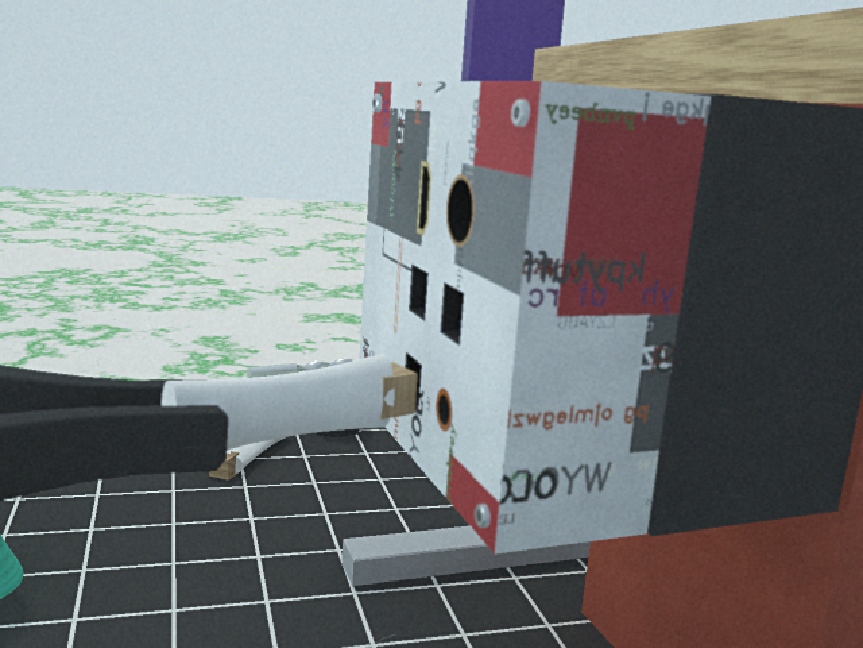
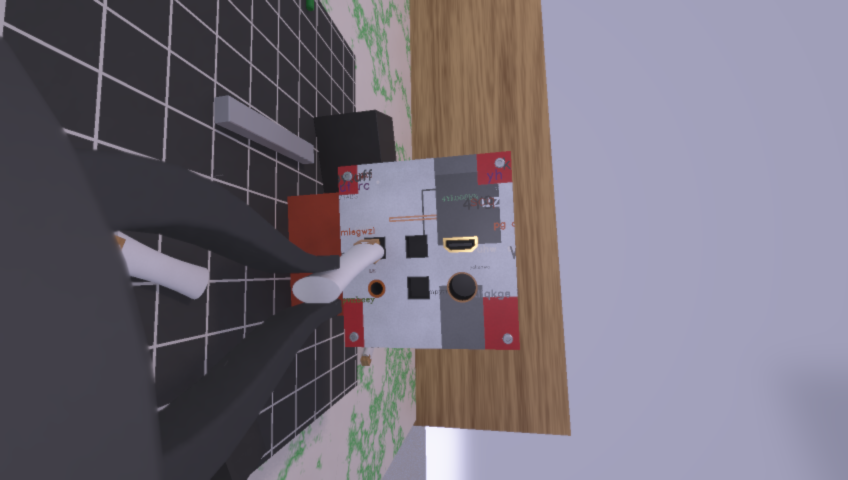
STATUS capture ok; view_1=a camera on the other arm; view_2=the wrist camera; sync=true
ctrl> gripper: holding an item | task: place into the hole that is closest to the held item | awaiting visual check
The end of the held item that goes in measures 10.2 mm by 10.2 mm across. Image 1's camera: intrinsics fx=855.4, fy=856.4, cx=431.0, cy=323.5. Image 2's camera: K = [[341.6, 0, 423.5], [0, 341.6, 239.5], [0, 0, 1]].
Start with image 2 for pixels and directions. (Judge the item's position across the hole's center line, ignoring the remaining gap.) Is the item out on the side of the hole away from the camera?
Yes

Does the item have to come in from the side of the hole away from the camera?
Yes

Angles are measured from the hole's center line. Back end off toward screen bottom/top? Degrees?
Toward screen bottom, 14°

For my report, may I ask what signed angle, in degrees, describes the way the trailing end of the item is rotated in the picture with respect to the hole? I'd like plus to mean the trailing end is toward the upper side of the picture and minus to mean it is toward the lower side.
-14°

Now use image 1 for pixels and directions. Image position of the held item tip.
(405, 387)

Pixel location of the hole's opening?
(412, 380)

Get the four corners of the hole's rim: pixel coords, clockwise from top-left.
(406, 353), (421, 366), (418, 408), (403, 394)

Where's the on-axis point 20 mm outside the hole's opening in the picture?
(332, 384)

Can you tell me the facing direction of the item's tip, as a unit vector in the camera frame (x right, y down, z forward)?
[0.82, -0.09, 0.57]

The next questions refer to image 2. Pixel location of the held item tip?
(370, 248)

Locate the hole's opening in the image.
(375, 248)

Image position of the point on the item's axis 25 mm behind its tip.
(352, 263)

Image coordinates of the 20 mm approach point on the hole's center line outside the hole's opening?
(360, 249)

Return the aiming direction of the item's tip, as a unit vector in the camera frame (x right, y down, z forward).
[0.19, -0.23, 0.95]

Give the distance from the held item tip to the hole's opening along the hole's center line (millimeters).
1.7

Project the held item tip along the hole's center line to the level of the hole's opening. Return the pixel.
(372, 248)

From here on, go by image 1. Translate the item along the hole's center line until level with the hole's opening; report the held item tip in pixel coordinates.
(411, 386)

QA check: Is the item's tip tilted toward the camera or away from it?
The tip is tilted 13° away from the camera.

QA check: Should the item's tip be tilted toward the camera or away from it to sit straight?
The tip should be tilted 13° toward the camera.
